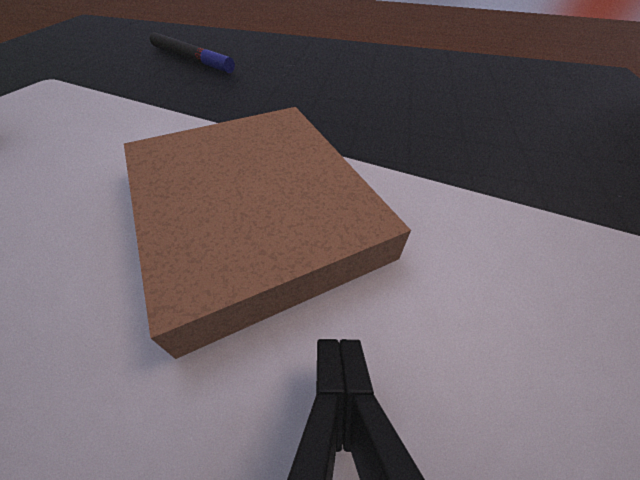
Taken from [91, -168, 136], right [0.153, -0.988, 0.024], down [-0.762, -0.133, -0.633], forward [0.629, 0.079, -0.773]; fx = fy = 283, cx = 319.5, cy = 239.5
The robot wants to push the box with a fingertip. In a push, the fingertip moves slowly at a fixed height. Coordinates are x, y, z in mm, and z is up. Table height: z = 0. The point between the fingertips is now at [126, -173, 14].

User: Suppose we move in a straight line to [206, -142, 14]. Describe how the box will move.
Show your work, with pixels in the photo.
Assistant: The push goes from [337, 364] to [302, 216].
In the photo, it goes mostly up.
The center of mass is at [252, 197].
The push's line passes right of the center of mass.
Pushing up, right of the center of mass, turns it counterclockwise.
Answer: It slides, and turns counterclockwise by about 10° (seen from above).
